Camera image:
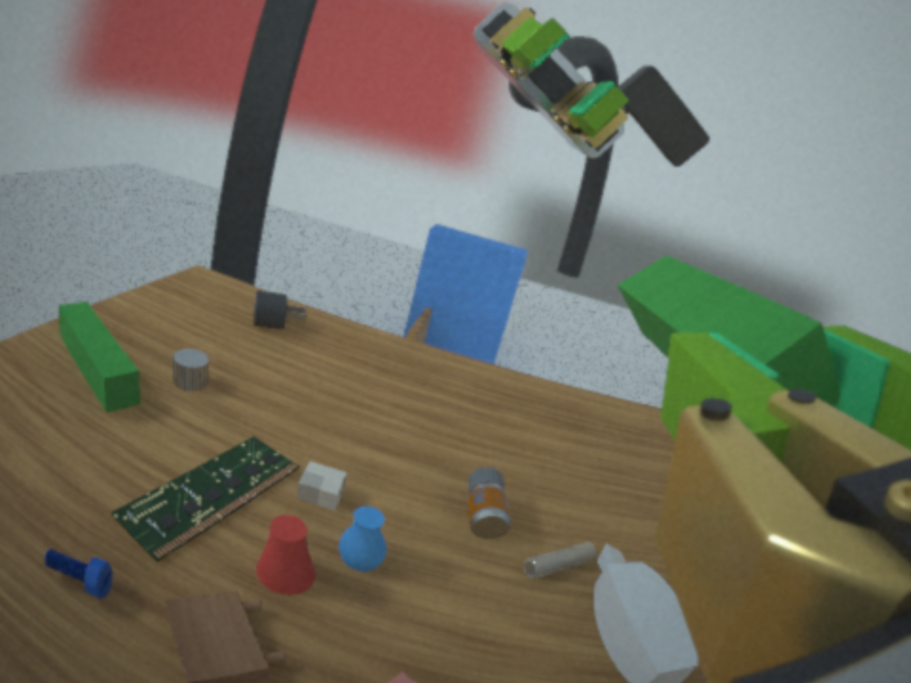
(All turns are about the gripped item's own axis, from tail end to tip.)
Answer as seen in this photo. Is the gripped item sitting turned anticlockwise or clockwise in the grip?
anticlockwise

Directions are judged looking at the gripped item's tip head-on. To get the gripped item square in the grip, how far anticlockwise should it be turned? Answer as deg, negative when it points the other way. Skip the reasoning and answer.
+31

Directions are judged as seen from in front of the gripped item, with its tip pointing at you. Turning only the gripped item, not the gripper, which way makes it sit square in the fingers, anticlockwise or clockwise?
anticlockwise

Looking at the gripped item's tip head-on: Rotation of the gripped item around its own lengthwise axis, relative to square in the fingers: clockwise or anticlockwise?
clockwise
